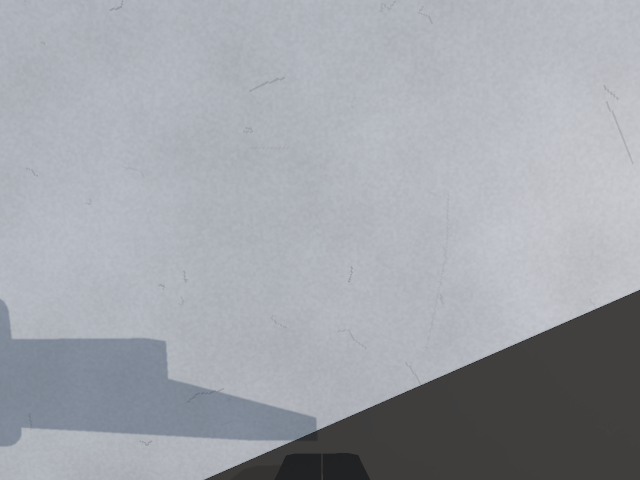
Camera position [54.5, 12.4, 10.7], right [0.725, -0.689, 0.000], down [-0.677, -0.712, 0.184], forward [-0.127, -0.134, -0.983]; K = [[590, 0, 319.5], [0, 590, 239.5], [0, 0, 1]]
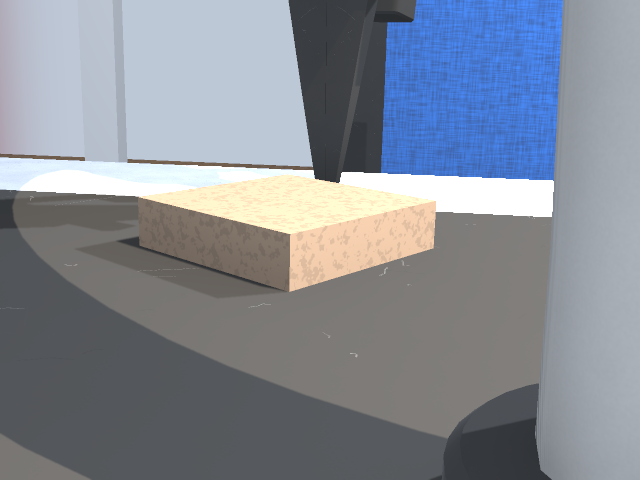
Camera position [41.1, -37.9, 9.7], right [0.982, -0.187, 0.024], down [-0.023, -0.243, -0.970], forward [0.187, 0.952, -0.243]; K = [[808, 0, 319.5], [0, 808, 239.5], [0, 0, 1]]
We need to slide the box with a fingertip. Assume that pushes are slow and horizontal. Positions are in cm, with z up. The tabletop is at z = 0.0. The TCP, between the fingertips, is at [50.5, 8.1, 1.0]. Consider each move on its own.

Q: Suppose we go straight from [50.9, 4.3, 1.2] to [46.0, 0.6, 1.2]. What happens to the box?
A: It slides, and turns counterclockwise by about 20° (seen from above).

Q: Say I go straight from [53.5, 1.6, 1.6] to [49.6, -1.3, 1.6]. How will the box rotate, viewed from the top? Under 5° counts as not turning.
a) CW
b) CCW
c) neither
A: a

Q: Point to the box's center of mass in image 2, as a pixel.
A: [288, 223]
